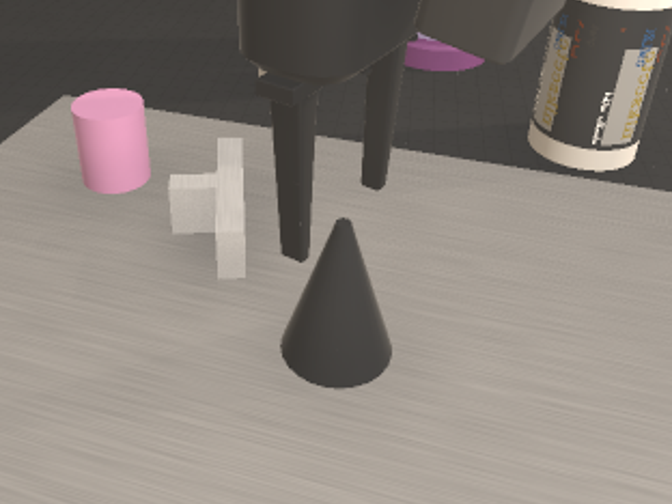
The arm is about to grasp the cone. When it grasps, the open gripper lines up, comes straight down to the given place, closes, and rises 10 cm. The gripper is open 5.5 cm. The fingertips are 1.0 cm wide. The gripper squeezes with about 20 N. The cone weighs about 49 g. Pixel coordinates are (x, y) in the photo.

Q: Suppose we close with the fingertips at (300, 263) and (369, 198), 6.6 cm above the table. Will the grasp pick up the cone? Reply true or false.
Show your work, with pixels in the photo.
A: Way in: clear.
The fingers overlap it by 0.3 cm from their tips.
Width at the pads: 0.8 cm
Once gripped, the pads press on it about 20° from head-on.
Weight: about 49 g
Center of mass: (338, 313), 0.1 cm horizontally from the middle of where it's gripped
The pads can hold that.
Answer: true
